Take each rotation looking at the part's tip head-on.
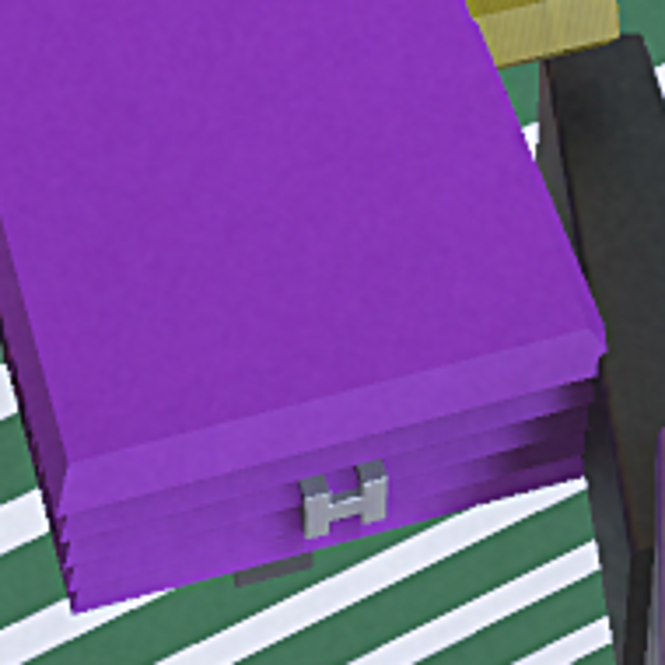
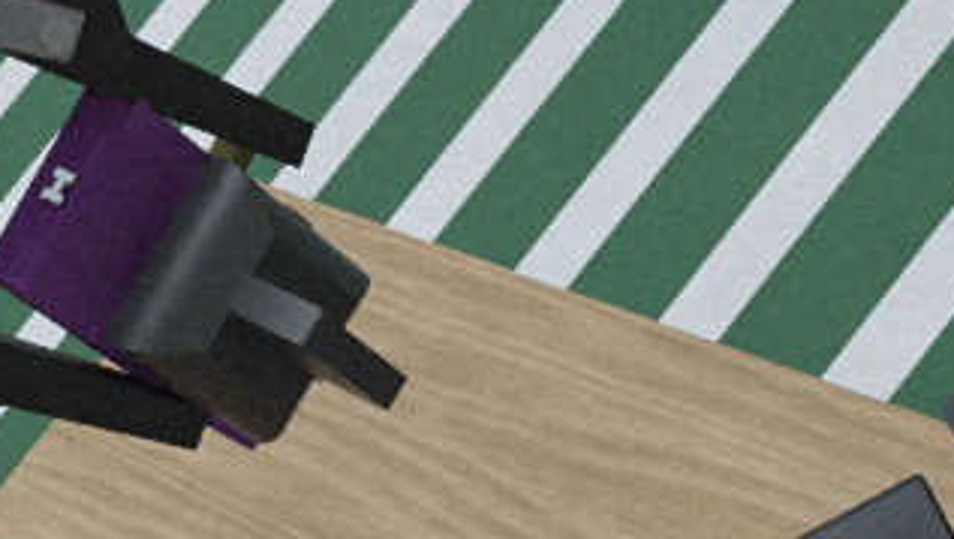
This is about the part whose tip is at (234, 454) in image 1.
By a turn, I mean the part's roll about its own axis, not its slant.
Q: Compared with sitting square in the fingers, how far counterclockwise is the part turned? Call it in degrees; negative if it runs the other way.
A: -14

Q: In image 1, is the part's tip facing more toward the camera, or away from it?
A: away

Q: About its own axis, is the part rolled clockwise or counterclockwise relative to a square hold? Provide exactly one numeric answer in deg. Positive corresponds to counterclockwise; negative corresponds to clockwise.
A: -14
